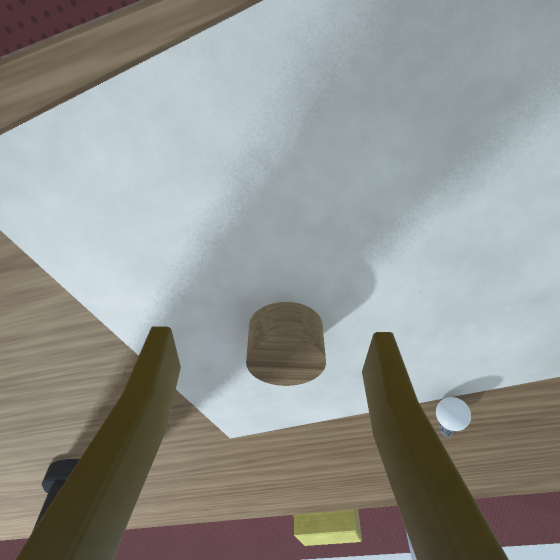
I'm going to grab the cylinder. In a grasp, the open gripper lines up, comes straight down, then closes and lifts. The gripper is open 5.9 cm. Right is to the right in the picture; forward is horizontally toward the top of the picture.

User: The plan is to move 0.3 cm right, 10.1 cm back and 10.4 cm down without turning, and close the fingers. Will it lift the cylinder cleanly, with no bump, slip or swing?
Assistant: No.
